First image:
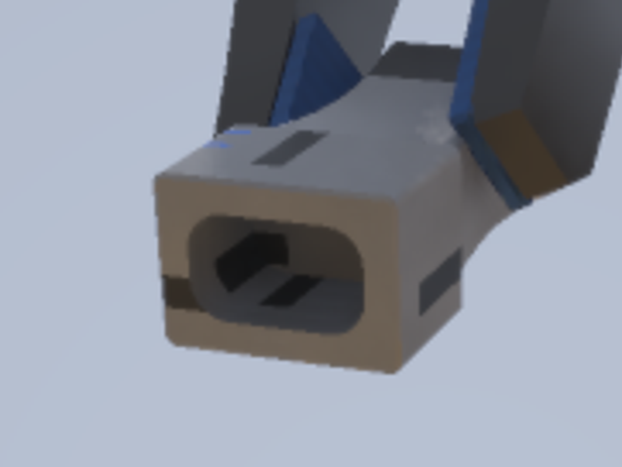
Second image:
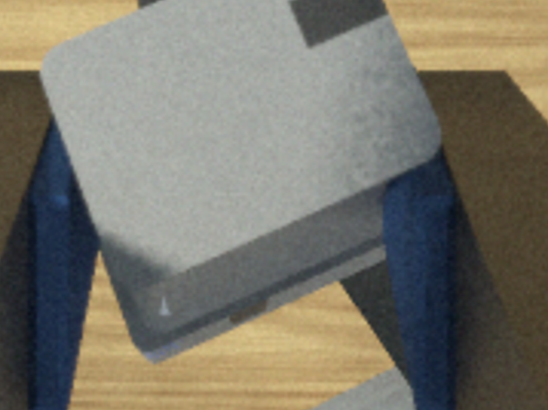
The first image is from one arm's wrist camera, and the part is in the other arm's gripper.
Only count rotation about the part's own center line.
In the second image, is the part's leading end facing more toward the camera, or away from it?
Away
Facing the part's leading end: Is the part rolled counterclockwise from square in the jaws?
No
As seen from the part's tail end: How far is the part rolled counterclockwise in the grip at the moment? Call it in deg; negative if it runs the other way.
+23
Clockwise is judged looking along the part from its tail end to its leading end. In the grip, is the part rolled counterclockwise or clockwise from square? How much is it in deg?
Counterclockwise, 23°
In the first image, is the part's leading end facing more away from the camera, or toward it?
Toward
